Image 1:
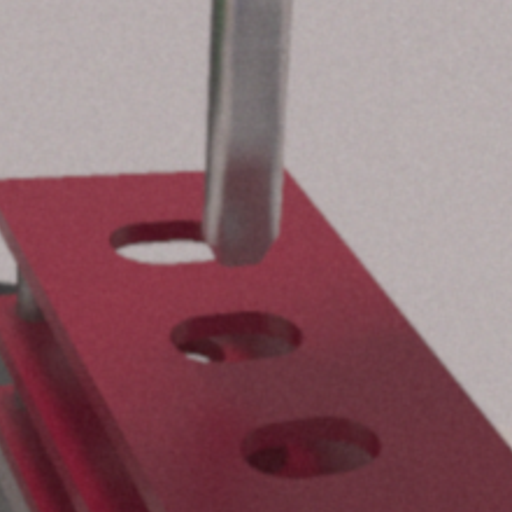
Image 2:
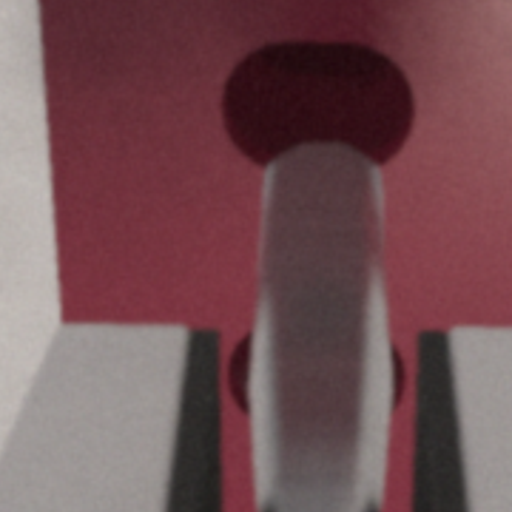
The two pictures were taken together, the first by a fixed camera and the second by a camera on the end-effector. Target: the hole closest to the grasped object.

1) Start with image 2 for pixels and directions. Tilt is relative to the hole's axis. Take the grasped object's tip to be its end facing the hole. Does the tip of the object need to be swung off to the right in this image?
Yes.
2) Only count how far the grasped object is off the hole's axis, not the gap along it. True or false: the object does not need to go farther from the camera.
False
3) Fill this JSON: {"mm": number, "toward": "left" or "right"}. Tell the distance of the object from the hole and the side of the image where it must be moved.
{"mm": 0.8, "toward": "left"}
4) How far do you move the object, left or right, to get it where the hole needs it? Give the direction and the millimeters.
0.8 mm left
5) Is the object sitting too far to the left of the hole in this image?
No
